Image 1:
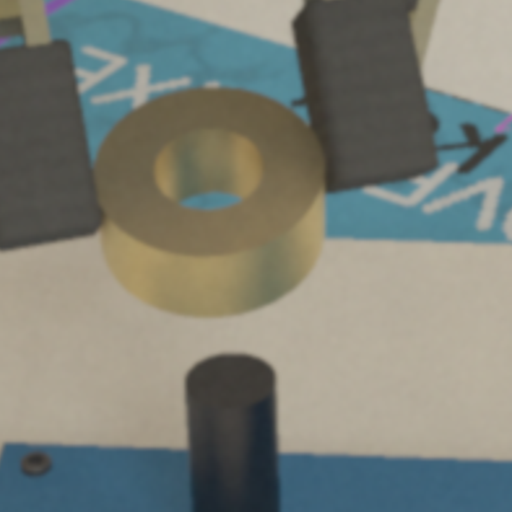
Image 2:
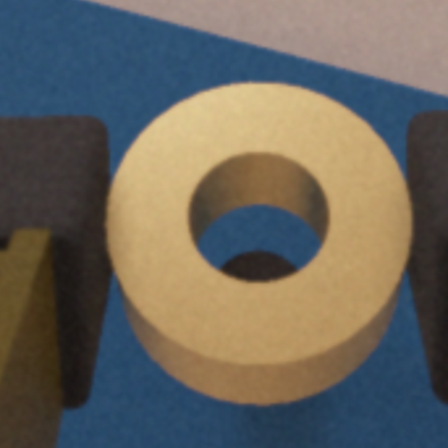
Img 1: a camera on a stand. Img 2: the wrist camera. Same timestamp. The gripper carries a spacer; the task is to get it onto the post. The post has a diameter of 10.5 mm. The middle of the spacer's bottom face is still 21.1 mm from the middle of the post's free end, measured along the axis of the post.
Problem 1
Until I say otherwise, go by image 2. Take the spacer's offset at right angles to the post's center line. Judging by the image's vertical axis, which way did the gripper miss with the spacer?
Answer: Up
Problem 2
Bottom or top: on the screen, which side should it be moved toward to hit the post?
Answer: bottom
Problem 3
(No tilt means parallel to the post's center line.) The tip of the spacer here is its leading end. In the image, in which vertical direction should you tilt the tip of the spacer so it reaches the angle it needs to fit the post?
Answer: Up
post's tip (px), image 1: (230, 379)
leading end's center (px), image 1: (213, 232)
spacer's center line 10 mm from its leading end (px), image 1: (209, 169)
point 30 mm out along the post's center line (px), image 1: (220, 153)
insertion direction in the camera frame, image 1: [-0.01, 0.87, 0.50]
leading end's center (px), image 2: (259, 265)
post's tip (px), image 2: (257, 303)
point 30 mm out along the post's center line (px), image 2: (235, 271)
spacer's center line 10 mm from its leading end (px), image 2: (258, 216)
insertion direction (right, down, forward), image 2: [0.07, 0.28, 0.96]
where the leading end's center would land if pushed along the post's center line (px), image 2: (271, 288)
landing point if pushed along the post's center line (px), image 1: (220, 389)
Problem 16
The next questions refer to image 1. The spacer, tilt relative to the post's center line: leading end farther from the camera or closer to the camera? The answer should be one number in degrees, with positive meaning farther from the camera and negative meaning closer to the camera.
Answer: 16
